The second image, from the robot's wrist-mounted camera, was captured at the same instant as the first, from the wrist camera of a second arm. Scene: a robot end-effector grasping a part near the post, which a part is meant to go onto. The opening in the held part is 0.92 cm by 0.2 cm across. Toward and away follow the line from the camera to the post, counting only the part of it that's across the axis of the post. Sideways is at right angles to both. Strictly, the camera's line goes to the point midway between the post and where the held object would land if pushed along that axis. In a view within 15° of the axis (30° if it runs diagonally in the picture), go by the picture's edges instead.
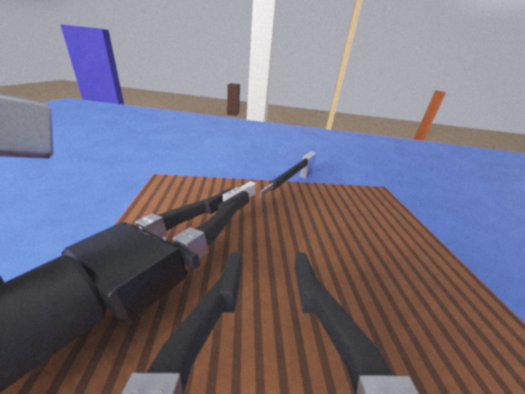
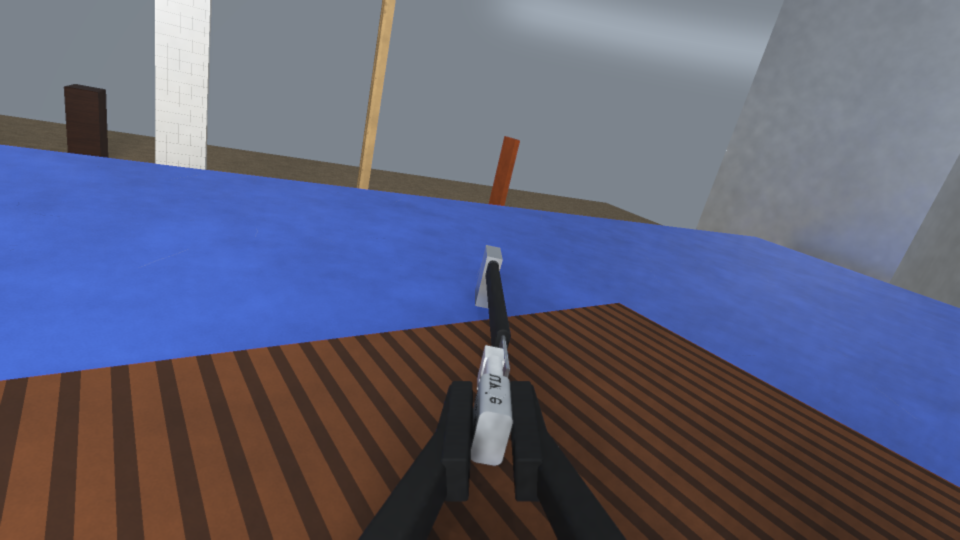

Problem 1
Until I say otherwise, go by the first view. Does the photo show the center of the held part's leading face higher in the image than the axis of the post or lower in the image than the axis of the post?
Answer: Higher

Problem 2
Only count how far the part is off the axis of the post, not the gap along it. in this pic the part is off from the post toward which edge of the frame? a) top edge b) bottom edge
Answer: a

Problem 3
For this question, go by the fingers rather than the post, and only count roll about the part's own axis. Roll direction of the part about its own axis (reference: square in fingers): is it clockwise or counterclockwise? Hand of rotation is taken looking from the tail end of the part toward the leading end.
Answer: Clockwise
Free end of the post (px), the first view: (260, 194)
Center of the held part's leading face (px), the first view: (252, 187)
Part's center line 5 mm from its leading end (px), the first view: (250, 189)
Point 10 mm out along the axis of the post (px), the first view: (256, 197)
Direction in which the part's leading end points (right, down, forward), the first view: [0.57, -0.39, 0.72]
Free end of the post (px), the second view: (505, 377)
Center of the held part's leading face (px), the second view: (490, 362)
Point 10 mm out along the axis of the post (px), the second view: (507, 391)
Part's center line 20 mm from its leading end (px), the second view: (490, 390)
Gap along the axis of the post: 5.3 mm
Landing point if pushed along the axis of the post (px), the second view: (490, 356)
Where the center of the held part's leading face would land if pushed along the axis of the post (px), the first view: (255, 186)
